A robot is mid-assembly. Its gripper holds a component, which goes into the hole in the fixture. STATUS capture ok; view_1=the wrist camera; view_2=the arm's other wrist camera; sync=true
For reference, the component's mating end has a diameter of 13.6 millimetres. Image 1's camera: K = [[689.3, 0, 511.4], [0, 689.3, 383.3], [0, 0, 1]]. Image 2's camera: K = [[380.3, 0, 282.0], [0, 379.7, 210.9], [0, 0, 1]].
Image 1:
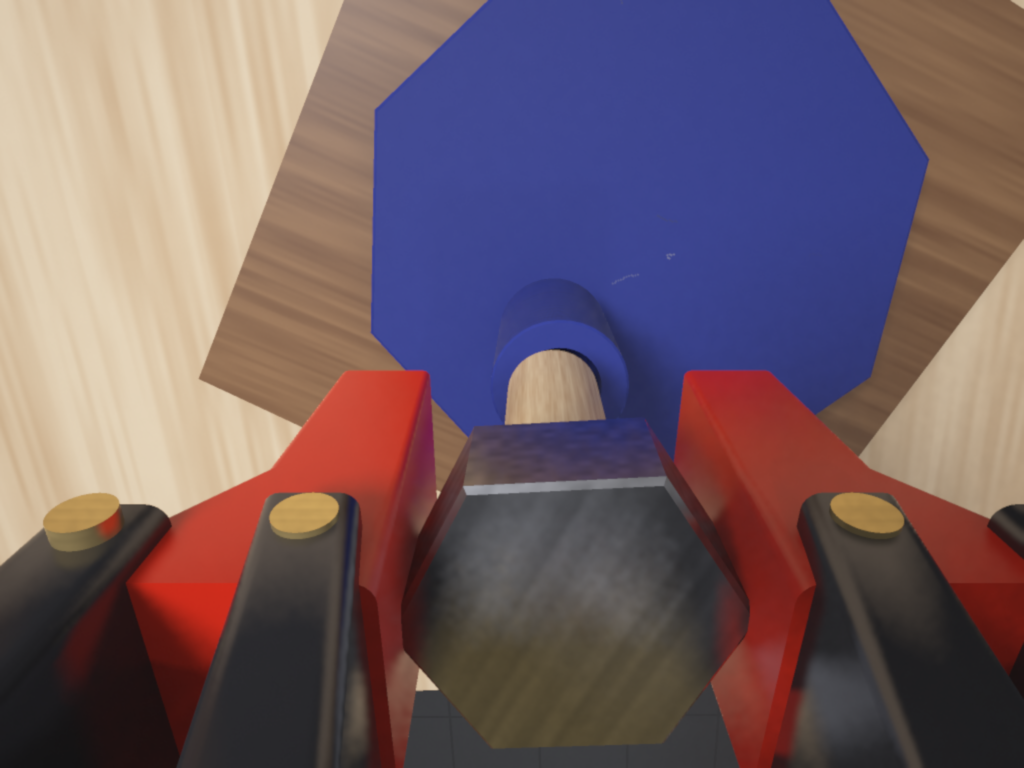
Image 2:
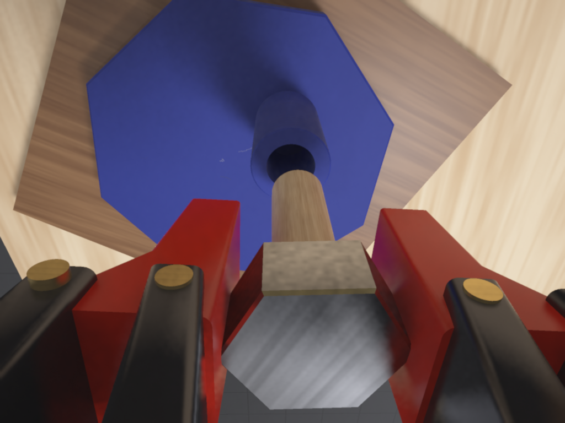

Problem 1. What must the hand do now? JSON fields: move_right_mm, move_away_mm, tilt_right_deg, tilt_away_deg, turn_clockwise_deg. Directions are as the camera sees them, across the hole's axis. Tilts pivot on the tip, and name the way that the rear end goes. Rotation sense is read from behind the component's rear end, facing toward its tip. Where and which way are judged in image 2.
{"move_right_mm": -1.1, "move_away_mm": -3.0, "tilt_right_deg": 0, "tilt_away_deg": 2, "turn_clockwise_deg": 0}
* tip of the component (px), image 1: (552, 392)
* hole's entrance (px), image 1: (559, 388)
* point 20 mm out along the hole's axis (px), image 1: (565, 435)
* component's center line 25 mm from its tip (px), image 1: (558, 470)
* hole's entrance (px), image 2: (290, 167)
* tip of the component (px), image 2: (297, 193)
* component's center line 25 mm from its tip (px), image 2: (303, 249)
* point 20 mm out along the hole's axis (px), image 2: (293, 203)
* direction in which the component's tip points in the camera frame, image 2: [-0.02, -0.51, 0.86]
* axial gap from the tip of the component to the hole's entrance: 10.0 mm
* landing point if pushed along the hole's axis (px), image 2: (295, 175)
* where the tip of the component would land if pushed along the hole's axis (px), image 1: (550, 372)
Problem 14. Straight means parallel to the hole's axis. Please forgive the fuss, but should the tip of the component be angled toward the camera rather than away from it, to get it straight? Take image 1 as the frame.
No
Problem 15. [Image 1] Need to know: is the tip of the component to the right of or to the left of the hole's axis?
left
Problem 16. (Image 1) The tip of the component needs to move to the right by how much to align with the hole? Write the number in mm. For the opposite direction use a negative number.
1.2
